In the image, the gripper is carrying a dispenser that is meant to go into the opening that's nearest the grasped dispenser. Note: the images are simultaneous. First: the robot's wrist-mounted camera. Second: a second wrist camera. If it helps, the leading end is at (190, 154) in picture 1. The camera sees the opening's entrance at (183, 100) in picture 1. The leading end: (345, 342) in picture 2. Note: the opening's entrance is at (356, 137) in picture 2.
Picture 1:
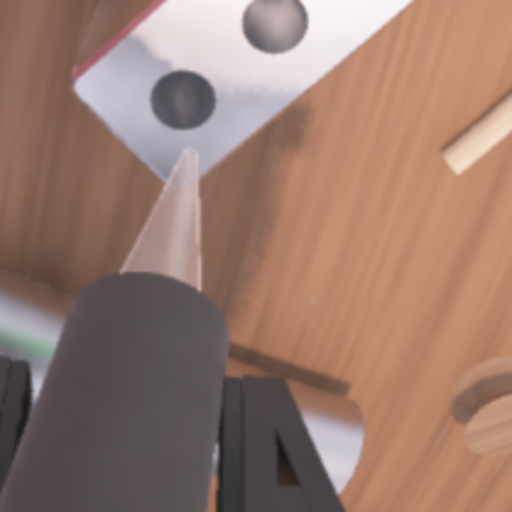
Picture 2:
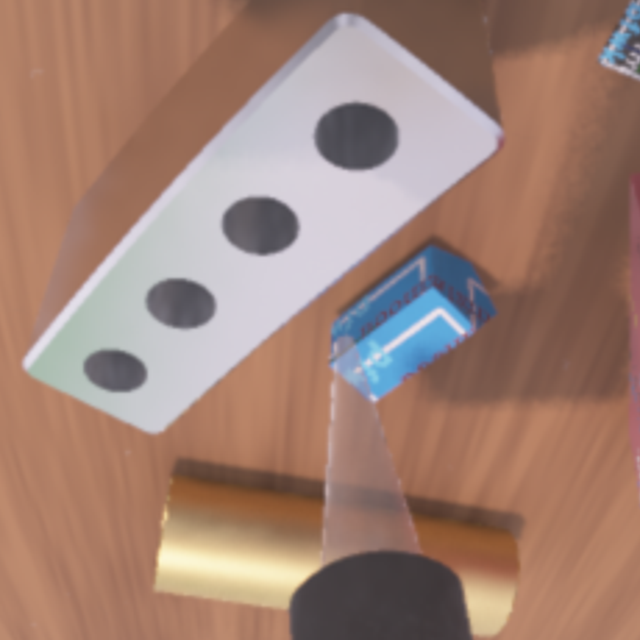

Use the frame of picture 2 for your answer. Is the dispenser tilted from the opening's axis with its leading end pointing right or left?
left
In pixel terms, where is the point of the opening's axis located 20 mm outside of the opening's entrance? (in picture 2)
(353, 219)
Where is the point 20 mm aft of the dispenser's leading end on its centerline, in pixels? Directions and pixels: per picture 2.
(359, 459)
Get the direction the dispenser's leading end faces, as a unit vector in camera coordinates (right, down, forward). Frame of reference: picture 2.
[-0.11, -0.82, 0.57]
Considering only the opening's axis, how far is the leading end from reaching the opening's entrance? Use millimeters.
36 mm
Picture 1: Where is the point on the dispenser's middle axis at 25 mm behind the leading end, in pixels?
(166, 255)
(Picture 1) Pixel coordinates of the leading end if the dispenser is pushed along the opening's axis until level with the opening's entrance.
(190, 66)
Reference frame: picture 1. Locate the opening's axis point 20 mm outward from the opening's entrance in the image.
(181, 147)
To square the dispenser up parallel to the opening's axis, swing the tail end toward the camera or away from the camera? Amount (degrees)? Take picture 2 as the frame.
4° away
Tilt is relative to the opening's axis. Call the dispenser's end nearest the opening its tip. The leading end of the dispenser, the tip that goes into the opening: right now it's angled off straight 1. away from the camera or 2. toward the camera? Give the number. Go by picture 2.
1
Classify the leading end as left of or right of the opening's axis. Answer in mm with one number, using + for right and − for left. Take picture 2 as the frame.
0
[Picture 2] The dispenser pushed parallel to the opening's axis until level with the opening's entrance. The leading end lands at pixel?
(351, 175)
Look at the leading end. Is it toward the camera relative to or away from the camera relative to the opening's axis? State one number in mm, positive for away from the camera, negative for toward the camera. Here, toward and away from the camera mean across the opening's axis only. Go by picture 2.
7
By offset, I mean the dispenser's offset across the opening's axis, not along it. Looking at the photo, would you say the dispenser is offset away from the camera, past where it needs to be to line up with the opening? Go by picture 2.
Yes
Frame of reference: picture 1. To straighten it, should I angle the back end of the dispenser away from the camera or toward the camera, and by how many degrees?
Toward the camera, 4 degrees
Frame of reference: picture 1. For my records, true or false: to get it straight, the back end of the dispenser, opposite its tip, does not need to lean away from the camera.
True
